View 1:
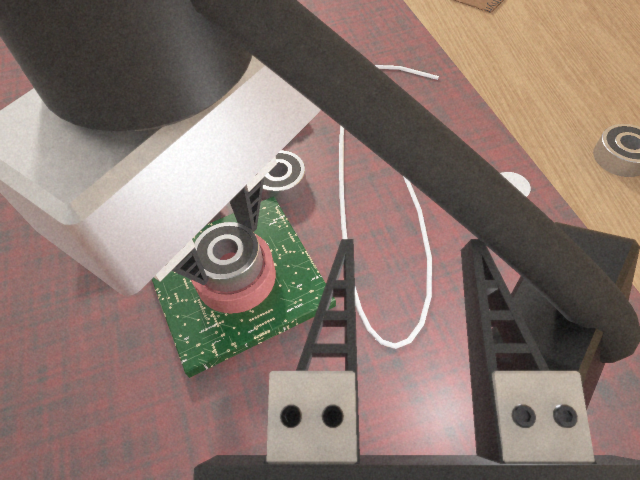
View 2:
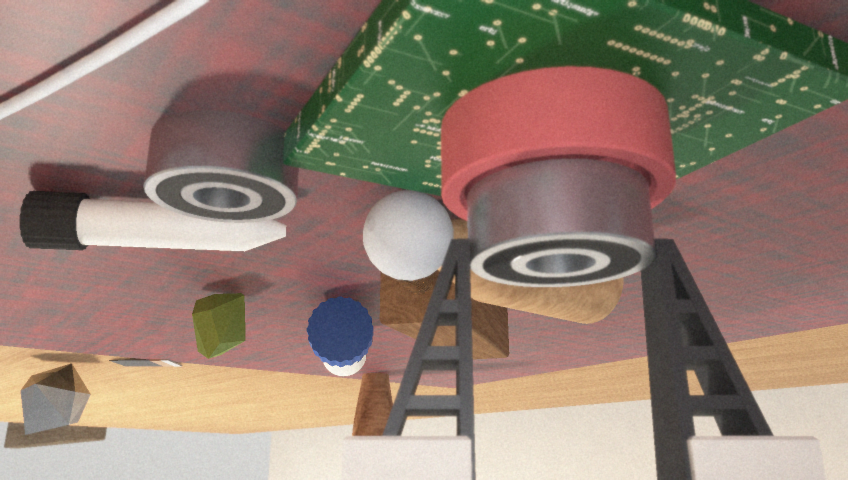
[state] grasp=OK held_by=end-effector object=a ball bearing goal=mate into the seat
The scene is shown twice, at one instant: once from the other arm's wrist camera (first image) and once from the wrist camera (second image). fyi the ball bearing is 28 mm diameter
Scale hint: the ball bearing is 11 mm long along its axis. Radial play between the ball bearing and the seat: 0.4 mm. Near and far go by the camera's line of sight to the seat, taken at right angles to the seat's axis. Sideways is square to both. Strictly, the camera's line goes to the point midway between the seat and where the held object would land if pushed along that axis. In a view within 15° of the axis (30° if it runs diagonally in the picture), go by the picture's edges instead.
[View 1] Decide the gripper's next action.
It's lined up and straight, so slide it straight in.
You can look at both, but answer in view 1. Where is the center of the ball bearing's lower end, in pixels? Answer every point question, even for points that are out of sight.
(230, 263)
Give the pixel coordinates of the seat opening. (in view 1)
(230, 263)
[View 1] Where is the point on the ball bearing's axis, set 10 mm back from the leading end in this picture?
(225, 250)
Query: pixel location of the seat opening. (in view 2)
(556, 195)
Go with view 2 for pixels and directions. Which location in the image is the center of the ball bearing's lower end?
(556, 196)
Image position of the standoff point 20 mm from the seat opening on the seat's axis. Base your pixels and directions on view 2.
(564, 320)
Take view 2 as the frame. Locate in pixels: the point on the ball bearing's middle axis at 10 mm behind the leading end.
(560, 257)
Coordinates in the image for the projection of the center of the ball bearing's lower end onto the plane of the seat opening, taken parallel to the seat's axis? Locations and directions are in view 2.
(556, 195)
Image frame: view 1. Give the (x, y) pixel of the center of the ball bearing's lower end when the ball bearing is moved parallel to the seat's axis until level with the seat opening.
(230, 263)
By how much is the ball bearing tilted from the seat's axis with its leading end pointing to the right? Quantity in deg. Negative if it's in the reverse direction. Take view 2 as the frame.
0
